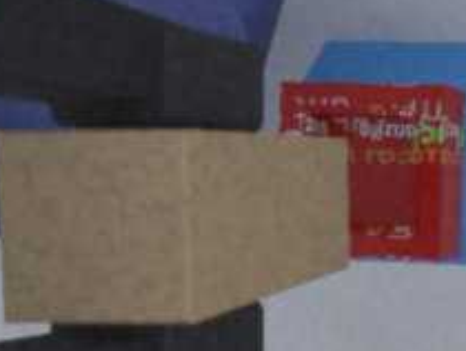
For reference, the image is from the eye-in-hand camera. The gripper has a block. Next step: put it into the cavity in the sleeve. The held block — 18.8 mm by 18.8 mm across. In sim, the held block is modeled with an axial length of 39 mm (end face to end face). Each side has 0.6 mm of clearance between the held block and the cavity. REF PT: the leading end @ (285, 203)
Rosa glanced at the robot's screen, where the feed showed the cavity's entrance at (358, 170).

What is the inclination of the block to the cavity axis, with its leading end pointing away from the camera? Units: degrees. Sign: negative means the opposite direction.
5

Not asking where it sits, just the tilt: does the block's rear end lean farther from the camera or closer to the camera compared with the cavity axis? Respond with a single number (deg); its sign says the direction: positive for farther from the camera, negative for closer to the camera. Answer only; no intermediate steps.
-5

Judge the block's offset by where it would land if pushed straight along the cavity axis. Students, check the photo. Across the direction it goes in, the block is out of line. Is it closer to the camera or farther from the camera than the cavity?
Closer

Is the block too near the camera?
Yes

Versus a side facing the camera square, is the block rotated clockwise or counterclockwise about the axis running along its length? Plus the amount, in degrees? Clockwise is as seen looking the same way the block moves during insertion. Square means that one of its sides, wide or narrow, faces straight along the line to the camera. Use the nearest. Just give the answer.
clockwise, 7°

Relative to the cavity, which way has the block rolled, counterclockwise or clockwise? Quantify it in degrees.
counterclockwise, 2°
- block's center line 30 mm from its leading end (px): (154, 219)
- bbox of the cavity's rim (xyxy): [303, 112, 414, 228]
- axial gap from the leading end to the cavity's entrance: 26 mm
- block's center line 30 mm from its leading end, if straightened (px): (131, 203)
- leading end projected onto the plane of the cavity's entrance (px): (365, 203)
